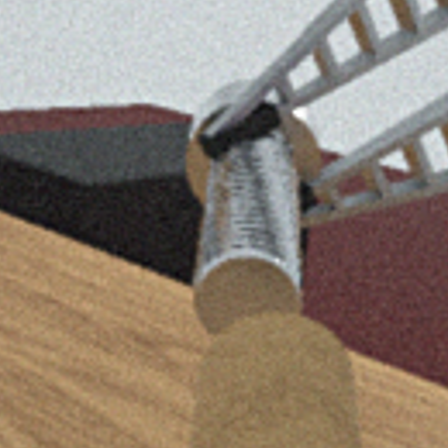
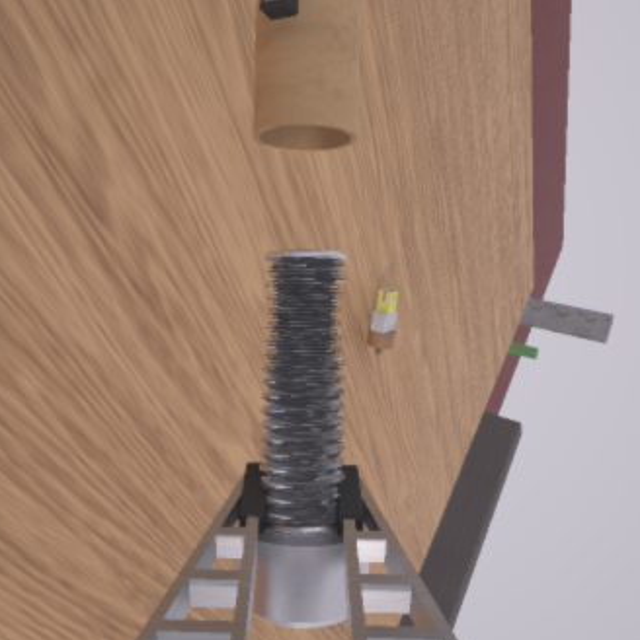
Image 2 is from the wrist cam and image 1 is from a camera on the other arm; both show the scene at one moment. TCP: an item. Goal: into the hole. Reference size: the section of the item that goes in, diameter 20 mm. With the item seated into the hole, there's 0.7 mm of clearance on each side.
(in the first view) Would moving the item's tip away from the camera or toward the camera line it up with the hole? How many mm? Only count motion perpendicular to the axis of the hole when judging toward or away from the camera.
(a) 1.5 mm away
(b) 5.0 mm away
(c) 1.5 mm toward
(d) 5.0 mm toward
c
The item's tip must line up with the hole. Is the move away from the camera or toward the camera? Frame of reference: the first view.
toward
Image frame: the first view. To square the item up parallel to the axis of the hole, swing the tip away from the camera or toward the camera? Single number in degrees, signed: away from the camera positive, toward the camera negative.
0
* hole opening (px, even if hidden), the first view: (275, 381)
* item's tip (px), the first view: (247, 302)
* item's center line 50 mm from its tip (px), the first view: (252, 184)
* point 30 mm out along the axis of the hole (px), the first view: (275, 284)
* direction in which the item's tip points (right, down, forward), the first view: [0.00, 0.32, -0.95]
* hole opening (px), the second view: (305, 138)
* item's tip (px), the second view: (305, 253)
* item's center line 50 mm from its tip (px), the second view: (301, 469)
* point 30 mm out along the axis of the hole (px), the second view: (302, 268)
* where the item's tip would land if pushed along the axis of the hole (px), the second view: (307, 144)
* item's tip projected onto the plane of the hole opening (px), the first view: (243, 389)
